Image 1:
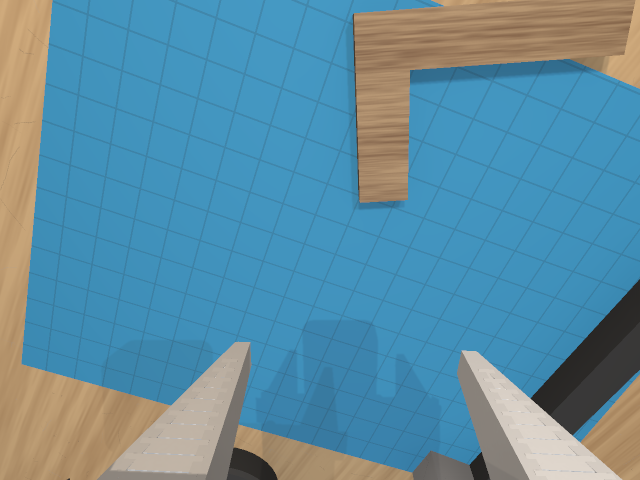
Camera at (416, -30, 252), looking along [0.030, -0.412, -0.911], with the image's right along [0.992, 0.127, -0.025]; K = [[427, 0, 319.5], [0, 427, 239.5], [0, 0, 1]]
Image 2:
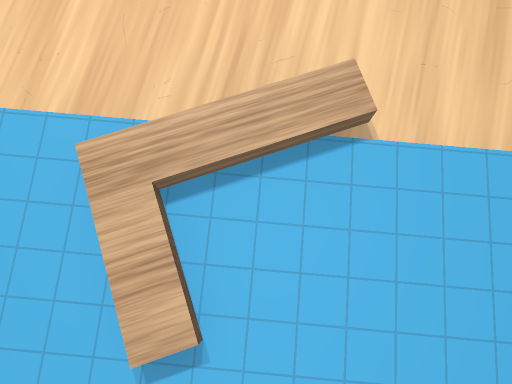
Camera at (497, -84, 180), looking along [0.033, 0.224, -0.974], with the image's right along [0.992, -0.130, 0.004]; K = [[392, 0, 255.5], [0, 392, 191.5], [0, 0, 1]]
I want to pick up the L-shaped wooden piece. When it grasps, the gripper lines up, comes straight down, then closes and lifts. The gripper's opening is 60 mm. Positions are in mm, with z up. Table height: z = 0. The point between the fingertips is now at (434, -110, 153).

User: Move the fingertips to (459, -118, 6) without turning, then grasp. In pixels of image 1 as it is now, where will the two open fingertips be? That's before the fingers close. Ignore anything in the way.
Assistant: (331, 211) and (429, 215)

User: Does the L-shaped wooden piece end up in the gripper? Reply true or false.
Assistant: false

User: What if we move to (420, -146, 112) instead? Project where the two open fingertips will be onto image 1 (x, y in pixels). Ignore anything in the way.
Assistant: (227, 352) and (374, 358)

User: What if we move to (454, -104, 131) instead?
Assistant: (324, 303) and (506, 310)

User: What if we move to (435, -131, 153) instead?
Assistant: (249, 407) and (443, 415)

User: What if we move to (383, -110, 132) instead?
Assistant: (106, 293) and (288, 300)
